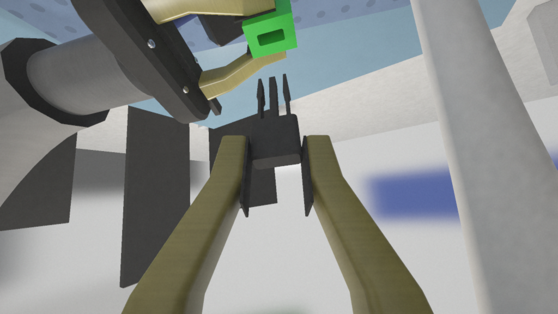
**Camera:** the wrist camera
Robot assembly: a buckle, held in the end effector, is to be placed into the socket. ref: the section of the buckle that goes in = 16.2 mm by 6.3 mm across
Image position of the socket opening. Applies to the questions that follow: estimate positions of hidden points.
(270, 37)
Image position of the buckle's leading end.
(273, 81)
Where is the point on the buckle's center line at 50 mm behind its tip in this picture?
(276, 160)
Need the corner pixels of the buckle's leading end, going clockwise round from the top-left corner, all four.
(258, 78), (285, 73), (287, 83), (261, 88)
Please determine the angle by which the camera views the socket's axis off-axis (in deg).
25°
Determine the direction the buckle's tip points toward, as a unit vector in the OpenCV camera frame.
[-0.04, -0.82, 0.56]
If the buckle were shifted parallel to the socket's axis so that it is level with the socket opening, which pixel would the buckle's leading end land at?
(272, 43)
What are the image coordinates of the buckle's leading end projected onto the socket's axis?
(271, 75)
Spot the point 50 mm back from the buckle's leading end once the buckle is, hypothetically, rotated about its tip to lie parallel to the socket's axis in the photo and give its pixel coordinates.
(274, 160)
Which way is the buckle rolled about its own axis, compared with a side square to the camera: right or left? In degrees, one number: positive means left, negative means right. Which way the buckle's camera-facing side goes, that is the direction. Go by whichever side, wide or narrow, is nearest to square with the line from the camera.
10
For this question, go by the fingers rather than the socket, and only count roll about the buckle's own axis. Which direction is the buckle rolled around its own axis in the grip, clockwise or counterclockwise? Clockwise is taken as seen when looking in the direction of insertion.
counterclockwise
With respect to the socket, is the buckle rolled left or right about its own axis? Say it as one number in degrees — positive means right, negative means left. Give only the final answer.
3
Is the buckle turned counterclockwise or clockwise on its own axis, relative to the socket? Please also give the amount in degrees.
clockwise, 3°
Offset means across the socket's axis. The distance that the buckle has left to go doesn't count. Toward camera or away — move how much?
3.6 mm toward the camera.
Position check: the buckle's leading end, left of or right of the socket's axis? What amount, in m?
right, 0.0009 m
